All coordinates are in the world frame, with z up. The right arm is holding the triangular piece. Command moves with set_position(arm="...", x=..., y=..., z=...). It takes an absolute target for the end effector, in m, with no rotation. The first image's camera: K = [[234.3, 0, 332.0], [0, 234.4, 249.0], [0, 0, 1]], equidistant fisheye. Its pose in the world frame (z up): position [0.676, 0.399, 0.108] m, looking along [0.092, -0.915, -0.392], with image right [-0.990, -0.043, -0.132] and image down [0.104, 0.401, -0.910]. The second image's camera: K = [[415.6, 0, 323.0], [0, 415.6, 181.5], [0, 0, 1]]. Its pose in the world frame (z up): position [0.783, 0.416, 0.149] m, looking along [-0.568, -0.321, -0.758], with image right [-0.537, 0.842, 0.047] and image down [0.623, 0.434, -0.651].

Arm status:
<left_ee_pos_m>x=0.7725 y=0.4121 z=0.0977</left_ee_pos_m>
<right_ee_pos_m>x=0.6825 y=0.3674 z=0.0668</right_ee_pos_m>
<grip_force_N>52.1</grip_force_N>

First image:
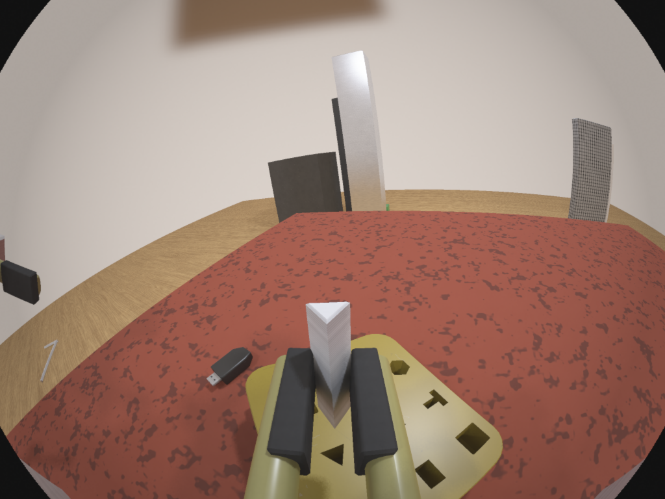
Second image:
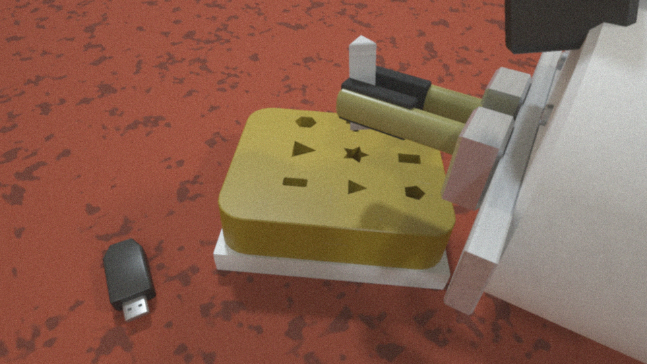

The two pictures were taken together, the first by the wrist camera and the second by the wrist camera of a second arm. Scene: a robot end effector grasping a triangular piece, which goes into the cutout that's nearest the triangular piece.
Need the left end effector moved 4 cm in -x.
set_position(arm="left", x=0.7325, y=0.4121, z=0.0977)

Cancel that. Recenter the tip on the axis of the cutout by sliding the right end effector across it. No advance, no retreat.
set_position(arm="right", x=0.6822, y=0.3680, z=0.0668)

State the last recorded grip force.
52.1 N
